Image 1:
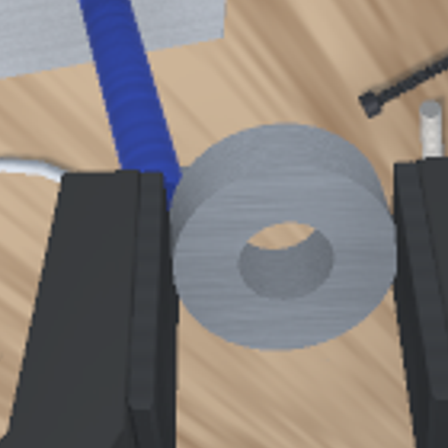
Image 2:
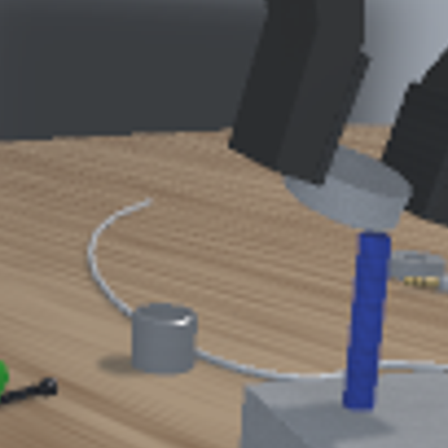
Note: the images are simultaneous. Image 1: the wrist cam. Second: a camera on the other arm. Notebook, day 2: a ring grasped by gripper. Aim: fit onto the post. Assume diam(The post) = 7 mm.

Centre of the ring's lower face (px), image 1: x=276, y=212
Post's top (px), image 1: x=159, y=202
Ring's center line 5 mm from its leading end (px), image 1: x=283, y=244
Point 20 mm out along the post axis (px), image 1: x=204, y=364
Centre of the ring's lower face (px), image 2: x=339, y=201
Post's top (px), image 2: x=375, y=235
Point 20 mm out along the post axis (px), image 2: x=385, y=139
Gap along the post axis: 7.9 mm
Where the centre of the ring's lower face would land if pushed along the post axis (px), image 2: x=336, y=240
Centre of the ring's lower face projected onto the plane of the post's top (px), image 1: x=256, y=155

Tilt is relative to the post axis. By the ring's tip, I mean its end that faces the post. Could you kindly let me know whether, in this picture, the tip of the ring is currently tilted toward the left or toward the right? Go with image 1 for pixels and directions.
The tip is tilted toward the right.

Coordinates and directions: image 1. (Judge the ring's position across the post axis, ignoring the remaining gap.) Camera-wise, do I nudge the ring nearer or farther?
farther

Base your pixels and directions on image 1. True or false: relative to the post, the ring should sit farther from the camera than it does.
True

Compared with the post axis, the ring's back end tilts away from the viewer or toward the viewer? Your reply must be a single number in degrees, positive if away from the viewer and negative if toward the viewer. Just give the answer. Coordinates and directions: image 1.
-18

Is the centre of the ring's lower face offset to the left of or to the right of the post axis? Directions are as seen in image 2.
Left

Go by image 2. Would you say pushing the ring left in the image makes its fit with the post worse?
Yes

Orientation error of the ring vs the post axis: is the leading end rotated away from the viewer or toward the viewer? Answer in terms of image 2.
Away

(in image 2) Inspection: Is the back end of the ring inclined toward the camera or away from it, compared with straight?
The back end is inclined 9° toward the camera.
